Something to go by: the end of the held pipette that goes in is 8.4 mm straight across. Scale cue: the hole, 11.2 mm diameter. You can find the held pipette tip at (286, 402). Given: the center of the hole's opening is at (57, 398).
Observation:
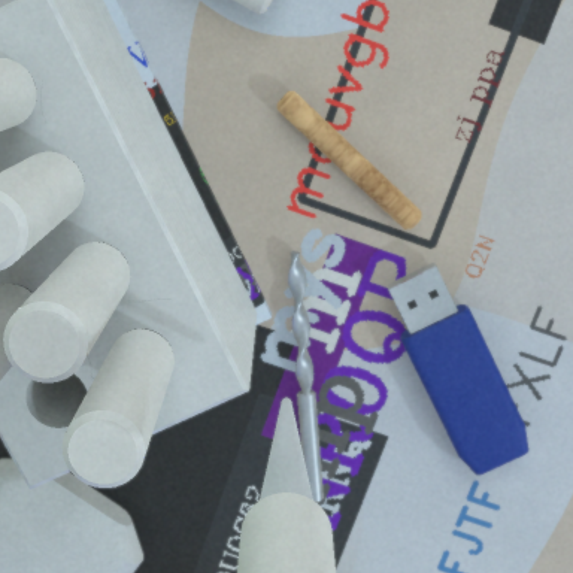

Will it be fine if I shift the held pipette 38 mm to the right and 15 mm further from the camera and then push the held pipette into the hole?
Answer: Not yet. That move goes the wrong way. Move the held pipette 38 mm to the left and 15 mm further from the camera. Then slide it straight in.
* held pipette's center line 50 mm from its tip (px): (286, 524)
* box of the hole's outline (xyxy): [25, 368, 88, 427]
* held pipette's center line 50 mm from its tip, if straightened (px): (286, 524)
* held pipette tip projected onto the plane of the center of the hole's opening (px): (286, 385)
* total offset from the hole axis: 41 mm
